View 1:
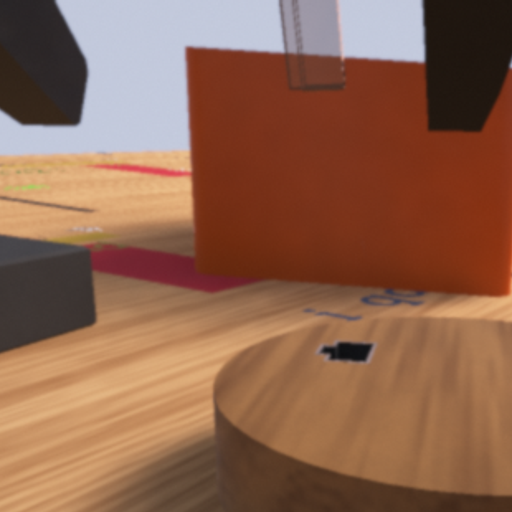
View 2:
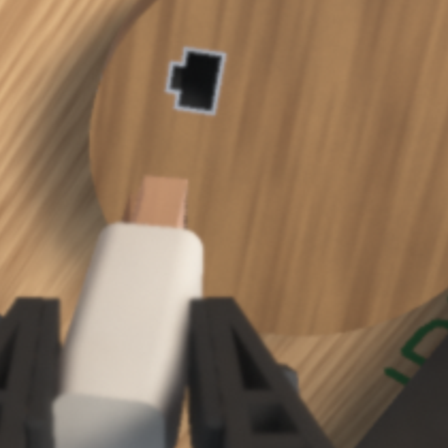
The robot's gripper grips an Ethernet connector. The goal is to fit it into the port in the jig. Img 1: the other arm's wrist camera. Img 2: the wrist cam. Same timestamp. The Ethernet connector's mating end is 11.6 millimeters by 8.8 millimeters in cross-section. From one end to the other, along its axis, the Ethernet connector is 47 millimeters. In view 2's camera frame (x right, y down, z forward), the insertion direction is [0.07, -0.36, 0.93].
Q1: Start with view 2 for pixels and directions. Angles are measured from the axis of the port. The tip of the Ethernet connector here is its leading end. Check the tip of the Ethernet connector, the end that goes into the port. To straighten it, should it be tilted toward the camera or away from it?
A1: Away from it

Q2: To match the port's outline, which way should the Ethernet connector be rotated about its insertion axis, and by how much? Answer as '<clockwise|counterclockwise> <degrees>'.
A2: clockwise 8

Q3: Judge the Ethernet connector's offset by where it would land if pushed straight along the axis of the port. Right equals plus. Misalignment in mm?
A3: -5 mm

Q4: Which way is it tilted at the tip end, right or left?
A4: right

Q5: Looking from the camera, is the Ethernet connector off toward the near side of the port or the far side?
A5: Far side
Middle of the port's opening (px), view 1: (351, 351)
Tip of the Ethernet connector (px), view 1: (324, 87)
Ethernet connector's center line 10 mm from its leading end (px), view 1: (318, 19)
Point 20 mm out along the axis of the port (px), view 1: (353, 243)
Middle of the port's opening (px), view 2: (199, 81)
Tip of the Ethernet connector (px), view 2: (165, 208)
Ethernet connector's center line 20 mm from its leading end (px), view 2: (145, 290)
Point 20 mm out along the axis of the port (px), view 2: (199, 122)
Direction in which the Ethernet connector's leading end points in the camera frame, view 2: [0.17, -0.45, 0.88]
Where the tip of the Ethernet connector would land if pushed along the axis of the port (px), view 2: (173, 97)
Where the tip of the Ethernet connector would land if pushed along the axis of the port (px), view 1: (323, 356)

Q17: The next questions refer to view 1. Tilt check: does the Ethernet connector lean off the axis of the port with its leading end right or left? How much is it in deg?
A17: 6° right

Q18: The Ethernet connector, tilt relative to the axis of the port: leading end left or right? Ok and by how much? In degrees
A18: 6° right
